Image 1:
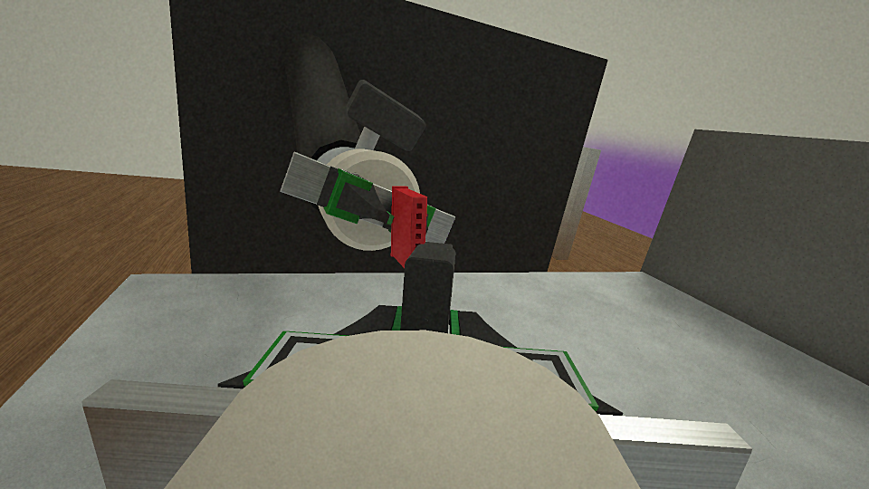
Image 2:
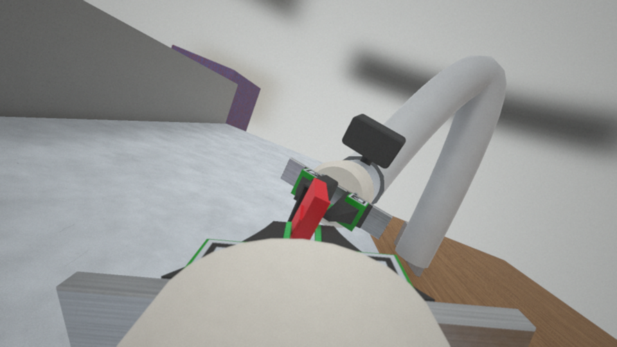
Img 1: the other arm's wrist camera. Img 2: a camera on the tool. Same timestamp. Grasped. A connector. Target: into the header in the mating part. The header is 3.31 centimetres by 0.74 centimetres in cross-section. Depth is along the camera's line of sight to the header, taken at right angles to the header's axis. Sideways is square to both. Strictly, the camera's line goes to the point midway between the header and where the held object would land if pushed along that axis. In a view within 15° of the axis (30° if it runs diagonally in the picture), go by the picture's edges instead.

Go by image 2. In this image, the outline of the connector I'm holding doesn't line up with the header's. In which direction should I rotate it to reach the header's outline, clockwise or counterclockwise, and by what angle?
Counterclockwise, 3°.
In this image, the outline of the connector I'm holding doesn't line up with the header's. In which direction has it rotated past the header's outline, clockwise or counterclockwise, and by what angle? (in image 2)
Clockwise, 3°.
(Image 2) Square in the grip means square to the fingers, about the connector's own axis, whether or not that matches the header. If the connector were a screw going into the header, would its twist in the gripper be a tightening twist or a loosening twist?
It would be a tightening twist of 21 degrees.
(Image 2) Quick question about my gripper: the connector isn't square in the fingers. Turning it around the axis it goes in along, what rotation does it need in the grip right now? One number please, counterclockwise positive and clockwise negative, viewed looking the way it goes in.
21°
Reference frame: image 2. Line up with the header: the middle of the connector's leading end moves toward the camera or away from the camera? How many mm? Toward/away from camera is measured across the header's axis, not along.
away, 18.9 mm
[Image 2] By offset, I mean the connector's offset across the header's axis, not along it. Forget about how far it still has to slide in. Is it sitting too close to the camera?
Yes
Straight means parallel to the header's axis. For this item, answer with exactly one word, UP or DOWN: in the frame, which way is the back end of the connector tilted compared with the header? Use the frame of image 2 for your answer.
DOWN
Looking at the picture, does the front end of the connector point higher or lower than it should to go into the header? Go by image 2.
higher
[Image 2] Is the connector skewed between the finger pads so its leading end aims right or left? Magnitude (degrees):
0 degrees
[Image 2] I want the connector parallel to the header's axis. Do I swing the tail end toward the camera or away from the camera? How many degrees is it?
away, 20 degrees
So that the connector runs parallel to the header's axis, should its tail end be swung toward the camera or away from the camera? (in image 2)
away
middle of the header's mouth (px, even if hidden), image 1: x=434, y=290
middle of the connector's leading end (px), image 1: x=418, y=236
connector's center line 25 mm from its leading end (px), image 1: x=400, y=222
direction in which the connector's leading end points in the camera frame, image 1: [0.38, 0.28, -0.88]
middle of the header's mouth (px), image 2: x=299, y=210
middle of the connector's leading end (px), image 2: x=306, y=206
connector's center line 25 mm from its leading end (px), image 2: x=304, y=229
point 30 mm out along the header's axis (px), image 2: x=270, y=225
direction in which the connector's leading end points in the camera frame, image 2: [0.02, -0.28, 0.96]
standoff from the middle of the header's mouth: 19.3 mm
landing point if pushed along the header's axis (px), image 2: x=322, y=198
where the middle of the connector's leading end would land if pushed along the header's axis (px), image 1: x=410, y=244
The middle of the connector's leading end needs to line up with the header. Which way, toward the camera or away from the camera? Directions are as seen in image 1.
away
